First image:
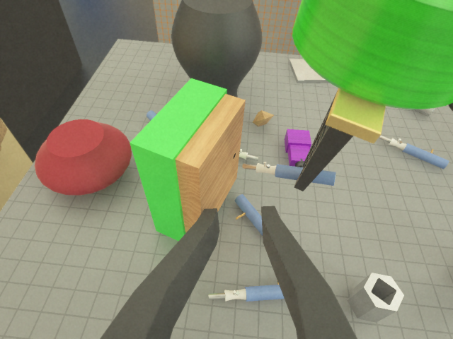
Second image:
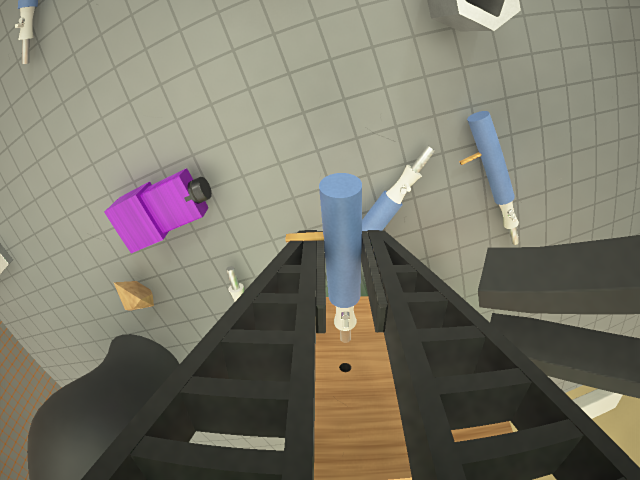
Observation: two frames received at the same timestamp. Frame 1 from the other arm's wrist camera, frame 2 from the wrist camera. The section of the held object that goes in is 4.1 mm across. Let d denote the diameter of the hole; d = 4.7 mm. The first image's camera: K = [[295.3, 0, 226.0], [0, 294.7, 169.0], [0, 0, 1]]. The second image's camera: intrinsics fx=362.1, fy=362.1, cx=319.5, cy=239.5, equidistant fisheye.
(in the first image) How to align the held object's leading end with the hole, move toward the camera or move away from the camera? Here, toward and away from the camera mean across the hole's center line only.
toward
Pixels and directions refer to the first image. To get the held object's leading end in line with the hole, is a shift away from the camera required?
no
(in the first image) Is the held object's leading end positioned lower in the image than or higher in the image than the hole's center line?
lower
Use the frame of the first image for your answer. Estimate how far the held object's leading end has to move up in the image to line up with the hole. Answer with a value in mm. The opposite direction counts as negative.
4.9
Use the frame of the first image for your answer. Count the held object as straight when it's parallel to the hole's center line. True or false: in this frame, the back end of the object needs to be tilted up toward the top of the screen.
False
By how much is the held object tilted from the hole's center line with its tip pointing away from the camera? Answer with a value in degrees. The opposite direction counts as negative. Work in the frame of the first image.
7.9
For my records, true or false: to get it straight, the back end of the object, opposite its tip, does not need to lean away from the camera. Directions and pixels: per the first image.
False
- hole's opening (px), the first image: (234, 156)
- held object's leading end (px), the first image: (243, 165)
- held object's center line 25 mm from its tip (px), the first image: (273, 170)
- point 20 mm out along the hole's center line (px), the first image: (258, 164)
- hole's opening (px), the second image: (345, 367)
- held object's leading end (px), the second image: (345, 338)
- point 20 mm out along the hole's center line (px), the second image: (348, 330)
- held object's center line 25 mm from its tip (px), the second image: (344, 299)
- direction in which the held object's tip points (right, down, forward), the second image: [0.07, 0.71, 0.70]
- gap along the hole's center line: 8.1 mm
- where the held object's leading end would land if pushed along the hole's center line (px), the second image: (344, 352)
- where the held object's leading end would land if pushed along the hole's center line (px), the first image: (233, 162)
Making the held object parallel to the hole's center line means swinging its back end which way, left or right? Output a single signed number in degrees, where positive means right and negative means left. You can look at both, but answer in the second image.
2.5
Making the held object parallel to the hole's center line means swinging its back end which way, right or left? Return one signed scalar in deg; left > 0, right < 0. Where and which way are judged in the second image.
-2.5
